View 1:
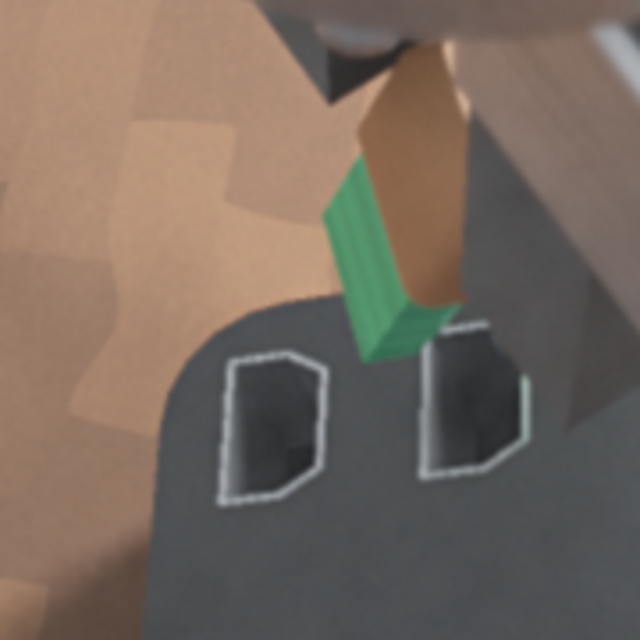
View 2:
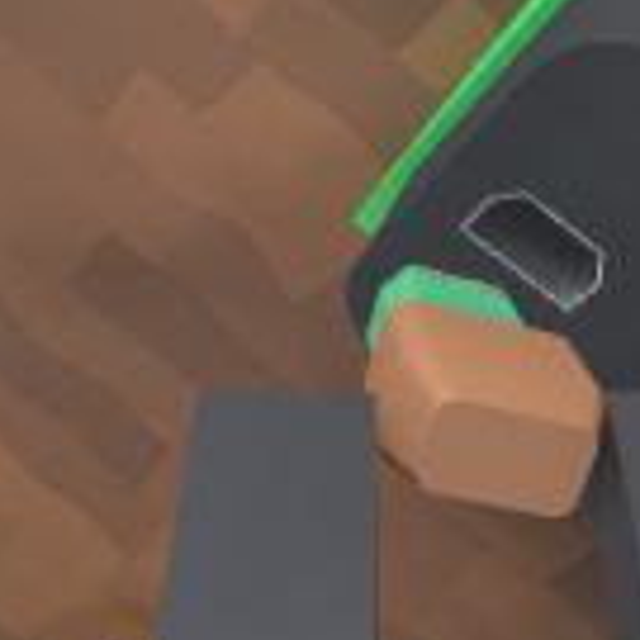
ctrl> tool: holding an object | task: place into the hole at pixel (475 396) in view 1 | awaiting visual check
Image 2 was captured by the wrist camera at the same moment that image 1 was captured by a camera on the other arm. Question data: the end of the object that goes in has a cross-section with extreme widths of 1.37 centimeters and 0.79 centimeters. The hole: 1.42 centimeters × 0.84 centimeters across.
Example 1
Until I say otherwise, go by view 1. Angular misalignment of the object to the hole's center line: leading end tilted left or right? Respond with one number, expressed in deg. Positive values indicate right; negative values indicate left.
-27
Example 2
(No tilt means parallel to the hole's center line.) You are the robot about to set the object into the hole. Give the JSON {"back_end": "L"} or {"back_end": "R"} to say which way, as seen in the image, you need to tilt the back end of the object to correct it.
{"back_end": "L"}
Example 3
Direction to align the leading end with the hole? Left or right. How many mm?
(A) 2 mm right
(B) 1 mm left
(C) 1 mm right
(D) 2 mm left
A
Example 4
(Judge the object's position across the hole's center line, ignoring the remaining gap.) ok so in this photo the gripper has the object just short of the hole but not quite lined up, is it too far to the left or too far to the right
too far to the left
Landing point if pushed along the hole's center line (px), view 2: (479, 241)
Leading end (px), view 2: (443, 312)
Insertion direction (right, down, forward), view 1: [0.40, 0.51, 0.76]
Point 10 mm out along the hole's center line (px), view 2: (512, 307)
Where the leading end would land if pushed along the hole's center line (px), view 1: (425, 356)
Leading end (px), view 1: (384, 283)
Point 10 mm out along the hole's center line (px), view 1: (441, 334)
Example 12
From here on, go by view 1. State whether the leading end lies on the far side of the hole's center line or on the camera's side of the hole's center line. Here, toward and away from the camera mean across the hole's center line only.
Far side
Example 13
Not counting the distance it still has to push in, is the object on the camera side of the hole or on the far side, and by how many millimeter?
On the far side, 6 mm.
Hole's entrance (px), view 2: (539, 246)
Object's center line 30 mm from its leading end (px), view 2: (501, 444)
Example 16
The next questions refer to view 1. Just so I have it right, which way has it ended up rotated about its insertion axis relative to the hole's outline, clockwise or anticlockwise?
Anticlockwise
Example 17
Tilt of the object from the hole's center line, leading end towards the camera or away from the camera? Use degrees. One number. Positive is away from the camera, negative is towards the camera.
+24
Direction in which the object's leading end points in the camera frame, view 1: [-0.17, 0.37, 0.91]
